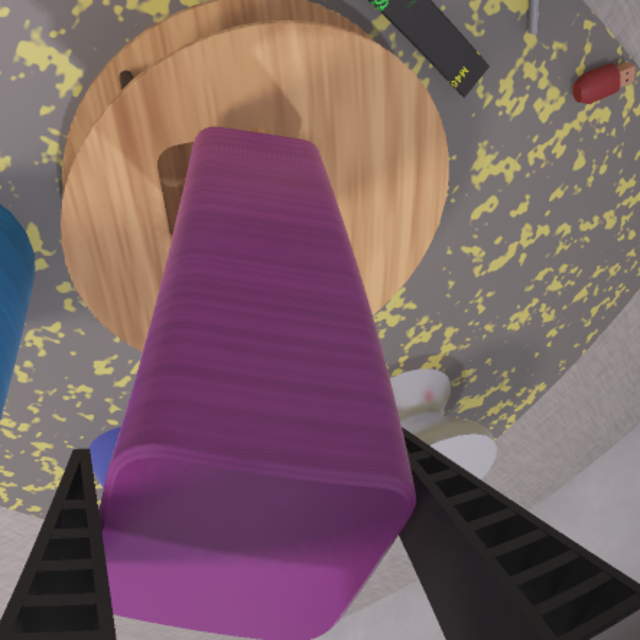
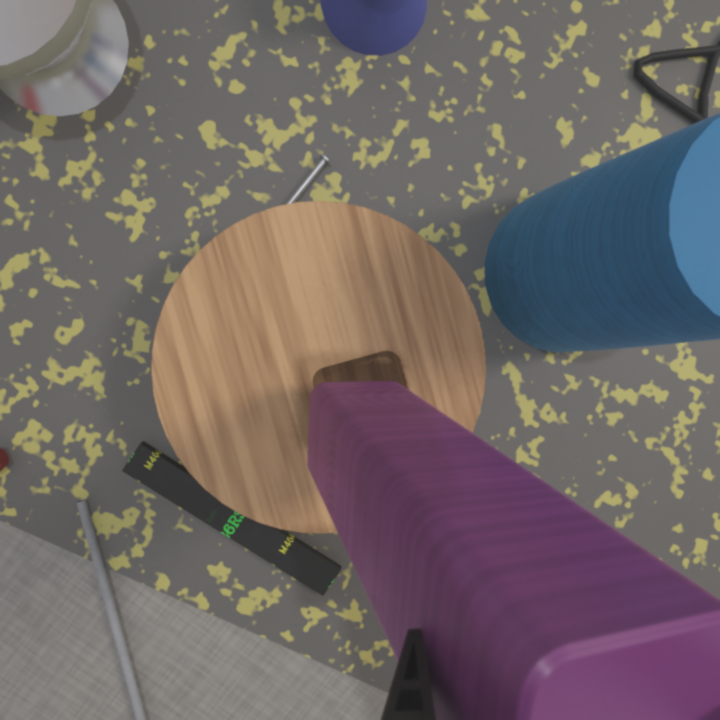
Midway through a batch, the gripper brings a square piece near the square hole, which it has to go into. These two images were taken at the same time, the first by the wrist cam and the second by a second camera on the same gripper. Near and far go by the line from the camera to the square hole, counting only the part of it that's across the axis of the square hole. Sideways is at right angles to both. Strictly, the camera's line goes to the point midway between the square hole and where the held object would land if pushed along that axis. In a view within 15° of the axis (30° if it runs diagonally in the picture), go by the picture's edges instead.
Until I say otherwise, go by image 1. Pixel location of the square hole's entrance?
(222, 189)
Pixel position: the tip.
(249, 192)
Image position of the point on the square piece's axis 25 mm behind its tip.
(250, 226)
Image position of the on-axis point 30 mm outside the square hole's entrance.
(240, 240)
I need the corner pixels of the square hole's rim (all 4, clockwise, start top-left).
(153, 149), (273, 123), (282, 224), (172, 248)
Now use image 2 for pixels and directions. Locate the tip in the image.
(355, 427)
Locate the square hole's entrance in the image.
(365, 403)
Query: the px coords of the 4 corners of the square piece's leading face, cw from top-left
(312, 384), (401, 382), (395, 467), (309, 474)
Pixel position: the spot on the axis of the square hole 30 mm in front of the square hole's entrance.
(370, 415)
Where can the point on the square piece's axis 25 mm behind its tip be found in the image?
(375, 451)
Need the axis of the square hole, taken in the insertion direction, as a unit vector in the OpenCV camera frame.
[-0.05, -0.06, 1.00]
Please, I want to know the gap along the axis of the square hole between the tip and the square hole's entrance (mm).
15.4
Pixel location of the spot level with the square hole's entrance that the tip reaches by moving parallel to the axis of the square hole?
(354, 420)
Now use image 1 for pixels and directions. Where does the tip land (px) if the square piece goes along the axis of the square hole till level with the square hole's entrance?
(239, 168)
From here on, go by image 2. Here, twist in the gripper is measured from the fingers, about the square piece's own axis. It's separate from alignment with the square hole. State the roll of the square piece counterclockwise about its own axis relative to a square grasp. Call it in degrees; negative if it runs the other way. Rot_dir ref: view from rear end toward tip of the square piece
-5
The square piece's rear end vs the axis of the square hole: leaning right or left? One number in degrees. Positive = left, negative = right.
-14
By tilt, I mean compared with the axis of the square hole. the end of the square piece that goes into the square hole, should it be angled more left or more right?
right
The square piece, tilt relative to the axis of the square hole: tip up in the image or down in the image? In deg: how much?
8° up
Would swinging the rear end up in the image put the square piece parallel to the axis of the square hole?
Yes
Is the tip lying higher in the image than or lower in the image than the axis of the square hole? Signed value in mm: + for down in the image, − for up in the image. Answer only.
7.9
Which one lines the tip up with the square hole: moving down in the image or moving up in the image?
Up
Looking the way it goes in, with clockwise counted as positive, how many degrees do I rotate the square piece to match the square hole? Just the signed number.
-17
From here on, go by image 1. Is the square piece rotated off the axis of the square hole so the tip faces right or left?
Right
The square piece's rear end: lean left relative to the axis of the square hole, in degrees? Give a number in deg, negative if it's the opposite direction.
8
